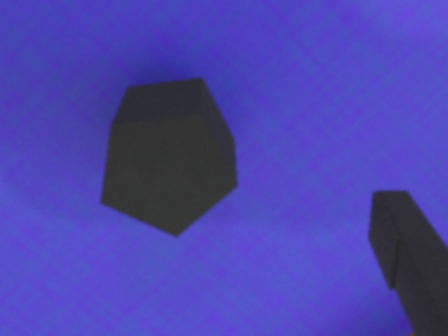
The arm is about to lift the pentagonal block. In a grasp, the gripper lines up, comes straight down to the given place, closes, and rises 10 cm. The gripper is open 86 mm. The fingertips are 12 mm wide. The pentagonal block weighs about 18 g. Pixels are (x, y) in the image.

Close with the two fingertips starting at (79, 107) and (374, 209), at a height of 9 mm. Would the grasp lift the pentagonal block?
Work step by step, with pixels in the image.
Way in: clear.
The fingers overlap it by 17 mm from their tips.
Width at the pads: 31 mm
Once gripped, the pads press on it head-on.
Weight: about 18 g
Center of mass: (169, 150), 2 mm horizontally from the middle of where it's gripped
The pads can hold that.
Answer: Yes.
